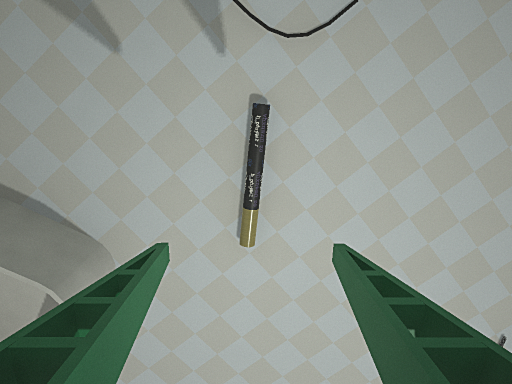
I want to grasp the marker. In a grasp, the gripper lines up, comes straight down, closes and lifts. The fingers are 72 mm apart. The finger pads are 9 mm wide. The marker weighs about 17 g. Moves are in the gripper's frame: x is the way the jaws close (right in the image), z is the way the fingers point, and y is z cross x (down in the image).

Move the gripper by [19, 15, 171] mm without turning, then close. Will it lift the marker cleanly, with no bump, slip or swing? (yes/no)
yes
